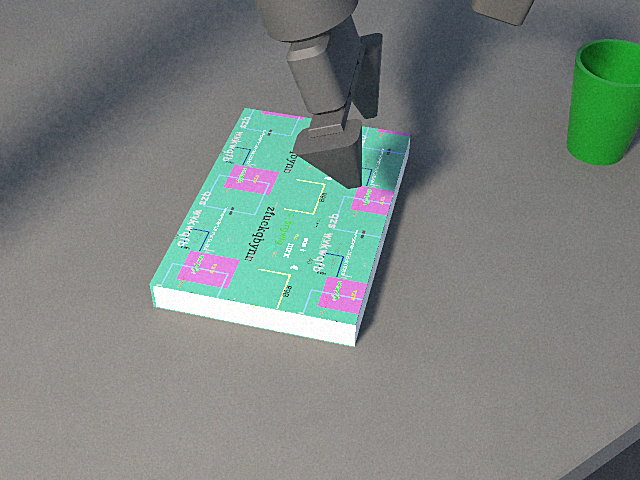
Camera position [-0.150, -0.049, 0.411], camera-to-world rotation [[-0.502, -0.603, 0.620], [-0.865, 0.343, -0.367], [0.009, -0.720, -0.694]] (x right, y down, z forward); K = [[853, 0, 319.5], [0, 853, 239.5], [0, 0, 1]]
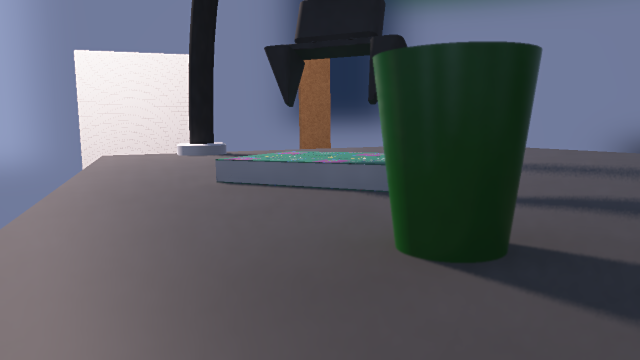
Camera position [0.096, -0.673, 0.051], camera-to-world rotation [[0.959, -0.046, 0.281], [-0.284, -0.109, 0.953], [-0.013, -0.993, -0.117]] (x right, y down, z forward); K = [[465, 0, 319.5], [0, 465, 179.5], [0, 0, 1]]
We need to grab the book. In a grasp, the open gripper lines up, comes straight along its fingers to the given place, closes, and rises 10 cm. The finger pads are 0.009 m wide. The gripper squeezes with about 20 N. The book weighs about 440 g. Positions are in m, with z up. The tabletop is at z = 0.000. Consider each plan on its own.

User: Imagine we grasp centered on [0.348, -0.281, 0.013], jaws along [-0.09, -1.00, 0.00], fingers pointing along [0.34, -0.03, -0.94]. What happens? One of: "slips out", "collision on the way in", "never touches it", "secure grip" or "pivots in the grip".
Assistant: slips out

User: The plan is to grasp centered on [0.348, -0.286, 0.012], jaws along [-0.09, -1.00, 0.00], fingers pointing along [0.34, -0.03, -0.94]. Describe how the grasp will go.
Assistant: It slips out of the fingers as they lift.
